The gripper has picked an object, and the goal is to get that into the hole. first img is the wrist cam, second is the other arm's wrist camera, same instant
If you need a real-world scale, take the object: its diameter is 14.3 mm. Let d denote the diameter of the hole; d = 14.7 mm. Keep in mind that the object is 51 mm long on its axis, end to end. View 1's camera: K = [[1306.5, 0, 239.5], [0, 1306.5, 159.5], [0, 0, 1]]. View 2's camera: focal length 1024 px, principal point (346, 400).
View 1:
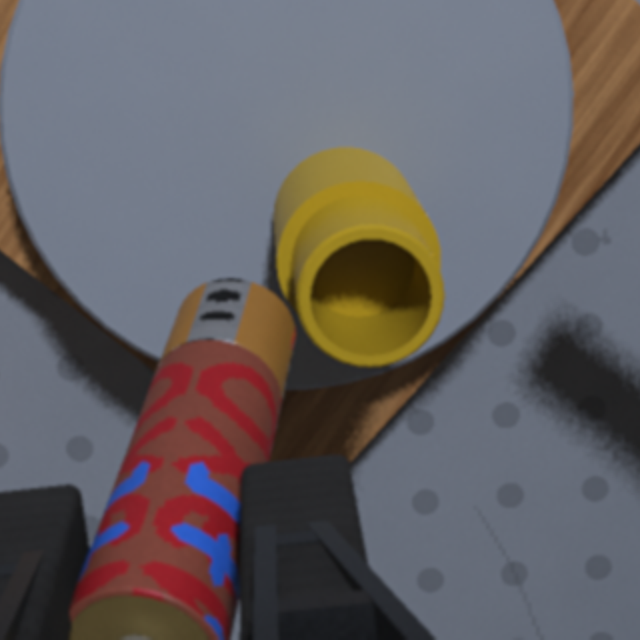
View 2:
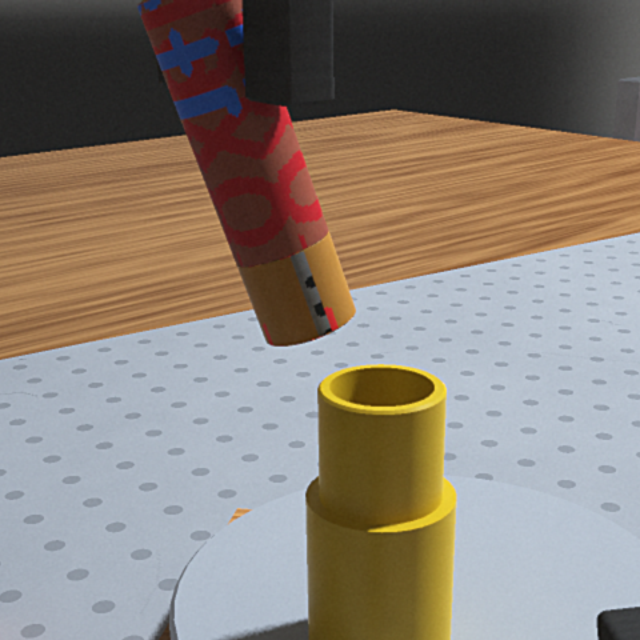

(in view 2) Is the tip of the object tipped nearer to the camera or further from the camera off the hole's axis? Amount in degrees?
0°
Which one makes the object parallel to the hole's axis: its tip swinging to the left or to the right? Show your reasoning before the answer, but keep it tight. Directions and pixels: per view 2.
Tip at (311, 327)
30 mm back along its center line: (240, 132)
If it were straight, that would be at (307, 121)
The difference has a component of 67.5 px to the left
At about 7.22 px/mm, that's 67.5 / 7.22 = 9.3 mm
Its rear end leans asin(9.3 / 30) = 18° that way, so its tip points to the right
So: Left
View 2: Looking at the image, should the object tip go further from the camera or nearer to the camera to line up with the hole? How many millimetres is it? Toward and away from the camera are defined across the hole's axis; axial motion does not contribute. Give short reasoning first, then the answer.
View 2: tip at (311, 327), hole at (382, 386)
View 1: tip at (236, 328), hole at (370, 297)
Let g be the gap along the axis, d the offset away from view 2's camera, and s the offset to the right in view 2
s ≈ -10.1 mm
In view 2 it looks 8.7 mm out along the axis: 0.93 g + 0.37 d + 0.01 s = 8.7
In view 1 it looks -1.4 mm out along the axis: 0.3 g - 0.7 d - 0.65 s = -1.4
Solving: g = 4.2 mm, d = 13.2 mm
So: 13.2 mm nearer
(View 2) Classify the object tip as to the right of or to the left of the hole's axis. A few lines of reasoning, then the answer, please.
Tip at (311, 327), hole at (382, 386)
Gap along the axis ≈ 4.3 mm
Pushed straight in, it lands at (312, 354)
Its miss has a component of 69.6 px to the left
Scale that way ≈ 6.88 px/mm
Offset = 69.6 / 6.88 = 10.1 mm
So: Left
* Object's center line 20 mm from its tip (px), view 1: (205, 433)
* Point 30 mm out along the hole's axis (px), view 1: (399, 384)
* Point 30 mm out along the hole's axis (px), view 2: (384, 169)
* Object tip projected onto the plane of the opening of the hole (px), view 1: (236, 317)
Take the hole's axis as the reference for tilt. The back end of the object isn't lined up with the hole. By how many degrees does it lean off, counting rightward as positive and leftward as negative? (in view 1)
-11°
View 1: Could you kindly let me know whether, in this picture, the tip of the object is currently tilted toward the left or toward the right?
The tip is tilted toward the right.
